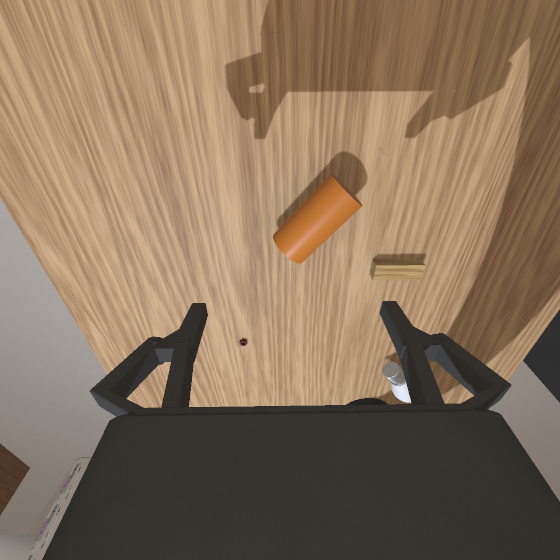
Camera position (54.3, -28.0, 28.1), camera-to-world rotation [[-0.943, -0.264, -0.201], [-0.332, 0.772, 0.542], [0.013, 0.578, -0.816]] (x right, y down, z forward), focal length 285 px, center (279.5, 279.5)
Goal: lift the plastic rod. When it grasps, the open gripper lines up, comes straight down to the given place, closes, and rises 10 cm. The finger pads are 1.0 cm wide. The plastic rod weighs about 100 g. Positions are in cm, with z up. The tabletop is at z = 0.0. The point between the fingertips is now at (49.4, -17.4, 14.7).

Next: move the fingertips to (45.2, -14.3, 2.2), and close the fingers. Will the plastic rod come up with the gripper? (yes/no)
no

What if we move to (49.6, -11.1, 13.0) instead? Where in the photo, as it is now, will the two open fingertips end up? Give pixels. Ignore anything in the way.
(194, 350) and (330, 349)

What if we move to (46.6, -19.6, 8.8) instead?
(264, 246) and (404, 245)
